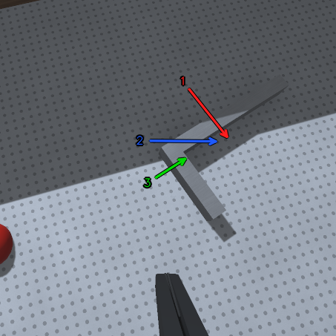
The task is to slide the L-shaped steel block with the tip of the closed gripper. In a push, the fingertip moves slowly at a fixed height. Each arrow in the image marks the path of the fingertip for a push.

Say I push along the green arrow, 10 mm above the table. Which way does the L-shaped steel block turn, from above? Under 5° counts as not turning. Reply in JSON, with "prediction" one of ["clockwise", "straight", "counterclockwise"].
{"prediction": "straight"}
